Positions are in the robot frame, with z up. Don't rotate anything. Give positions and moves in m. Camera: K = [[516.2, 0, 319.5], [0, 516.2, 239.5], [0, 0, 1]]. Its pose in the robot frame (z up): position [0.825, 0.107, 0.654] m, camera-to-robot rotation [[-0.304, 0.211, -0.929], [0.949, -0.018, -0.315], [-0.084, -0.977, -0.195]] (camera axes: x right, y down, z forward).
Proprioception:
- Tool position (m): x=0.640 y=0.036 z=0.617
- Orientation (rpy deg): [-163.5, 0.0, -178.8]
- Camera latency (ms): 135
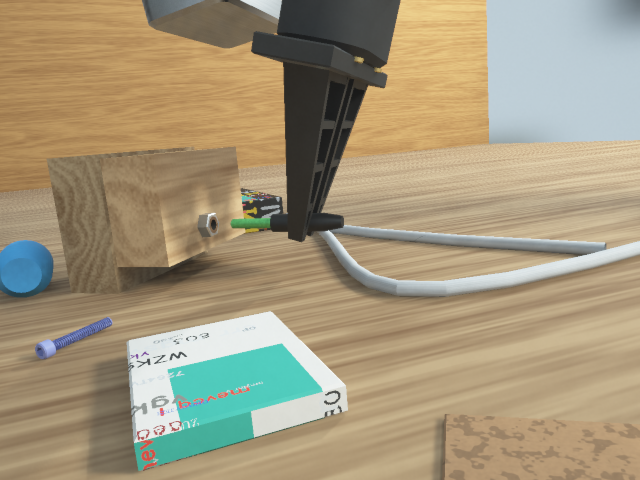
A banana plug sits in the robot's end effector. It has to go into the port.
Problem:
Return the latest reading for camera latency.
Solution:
135 ms

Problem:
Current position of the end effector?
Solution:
x=0.640 y=0.036 z=0.617

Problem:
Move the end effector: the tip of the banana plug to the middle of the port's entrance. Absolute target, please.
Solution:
x=0.641 y=0.028 z=0.617

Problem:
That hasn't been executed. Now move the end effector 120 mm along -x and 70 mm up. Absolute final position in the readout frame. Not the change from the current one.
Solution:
x=0.520 y=0.036 z=0.687
